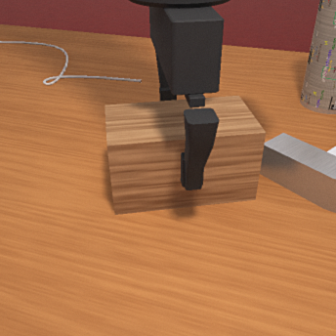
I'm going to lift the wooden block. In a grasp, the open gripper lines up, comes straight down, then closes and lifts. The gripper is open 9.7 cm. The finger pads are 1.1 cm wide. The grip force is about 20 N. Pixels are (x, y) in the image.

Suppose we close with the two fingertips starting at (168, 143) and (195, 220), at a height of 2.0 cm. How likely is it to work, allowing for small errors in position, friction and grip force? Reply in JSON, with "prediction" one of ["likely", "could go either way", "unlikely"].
{"prediction": "could go either way"}
